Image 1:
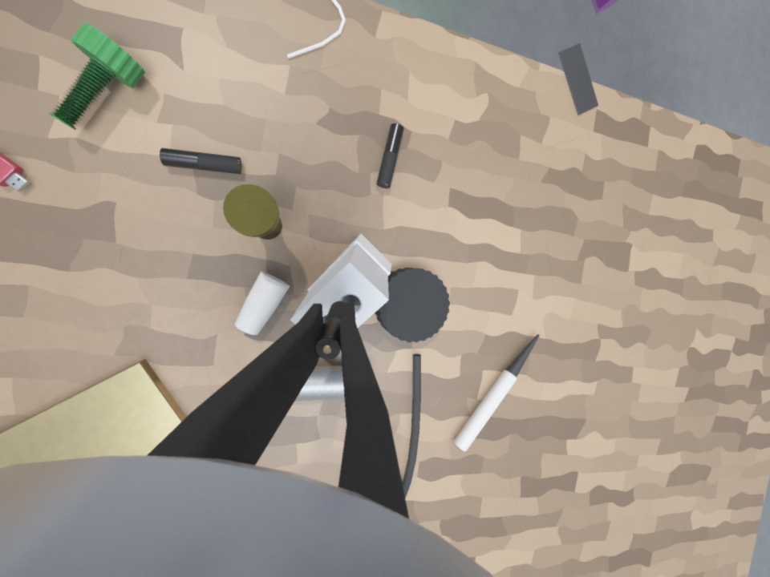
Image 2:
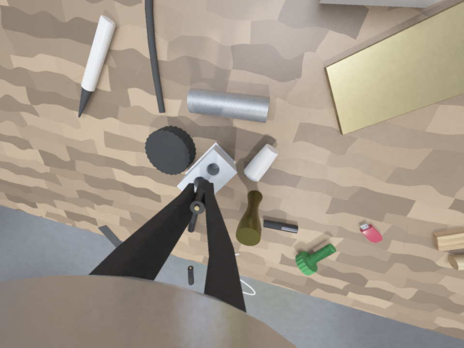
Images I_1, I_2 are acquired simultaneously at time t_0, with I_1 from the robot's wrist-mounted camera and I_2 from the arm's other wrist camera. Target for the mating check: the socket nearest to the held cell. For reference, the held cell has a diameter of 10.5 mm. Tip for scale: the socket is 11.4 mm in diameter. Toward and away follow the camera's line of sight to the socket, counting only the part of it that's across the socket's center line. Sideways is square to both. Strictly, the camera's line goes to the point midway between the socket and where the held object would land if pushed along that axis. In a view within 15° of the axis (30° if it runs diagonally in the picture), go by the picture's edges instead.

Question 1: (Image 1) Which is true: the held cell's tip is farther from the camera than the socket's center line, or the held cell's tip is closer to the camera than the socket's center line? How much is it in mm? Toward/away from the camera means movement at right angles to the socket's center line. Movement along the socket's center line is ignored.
1.6 mm farther
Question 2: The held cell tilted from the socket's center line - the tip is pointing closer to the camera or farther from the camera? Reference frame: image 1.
farther
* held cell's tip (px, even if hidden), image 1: (339, 309)
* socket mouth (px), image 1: (350, 304)
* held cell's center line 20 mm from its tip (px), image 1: (335, 324)
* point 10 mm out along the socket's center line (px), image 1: (348, 312)
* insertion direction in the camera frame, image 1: [-0.01, -0.34, 0.94]
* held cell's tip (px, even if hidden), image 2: (204, 184)
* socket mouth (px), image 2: (199, 182)
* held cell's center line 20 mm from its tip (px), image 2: (201, 193)
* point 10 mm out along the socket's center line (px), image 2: (198, 186)
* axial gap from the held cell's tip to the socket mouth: 6.6 mm
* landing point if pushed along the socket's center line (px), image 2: (205, 182)
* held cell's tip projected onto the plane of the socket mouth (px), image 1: (341, 305)
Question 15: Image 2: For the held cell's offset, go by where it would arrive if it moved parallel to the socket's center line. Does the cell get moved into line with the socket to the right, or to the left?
left
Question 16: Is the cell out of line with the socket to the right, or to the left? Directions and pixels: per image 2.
right
